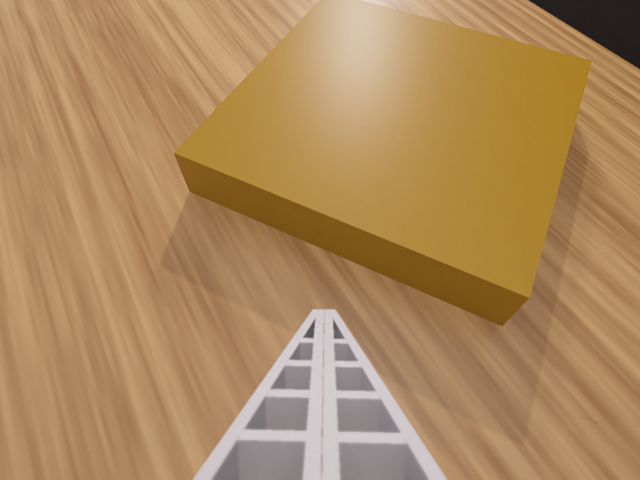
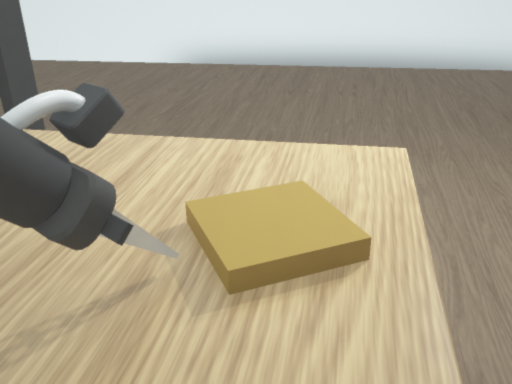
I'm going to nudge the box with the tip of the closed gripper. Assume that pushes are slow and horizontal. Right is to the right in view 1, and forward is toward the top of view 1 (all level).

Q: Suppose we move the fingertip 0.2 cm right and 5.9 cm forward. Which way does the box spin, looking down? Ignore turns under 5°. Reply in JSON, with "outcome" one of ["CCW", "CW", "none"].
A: {"outcome": "CW"}

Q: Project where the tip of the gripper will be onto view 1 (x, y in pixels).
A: [328, 183]

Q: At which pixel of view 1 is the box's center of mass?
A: [396, 124]

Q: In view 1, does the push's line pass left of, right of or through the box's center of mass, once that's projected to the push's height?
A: Left of it
